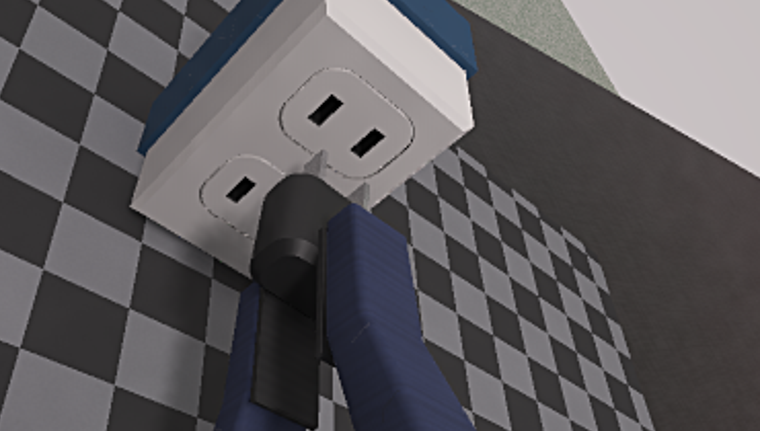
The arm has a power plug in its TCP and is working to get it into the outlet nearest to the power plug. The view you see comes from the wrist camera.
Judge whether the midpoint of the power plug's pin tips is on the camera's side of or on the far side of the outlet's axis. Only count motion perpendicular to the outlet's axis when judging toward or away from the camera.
far side
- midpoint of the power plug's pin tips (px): [337, 174]
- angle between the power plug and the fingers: 5°
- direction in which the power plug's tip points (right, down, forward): [0.06, -0.71, 0.70]
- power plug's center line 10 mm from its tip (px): [334, 202]

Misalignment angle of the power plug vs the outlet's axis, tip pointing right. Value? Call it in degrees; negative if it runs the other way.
2
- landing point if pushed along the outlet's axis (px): [338, 155]

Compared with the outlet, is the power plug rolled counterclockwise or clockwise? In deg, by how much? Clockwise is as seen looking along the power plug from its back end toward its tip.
0°
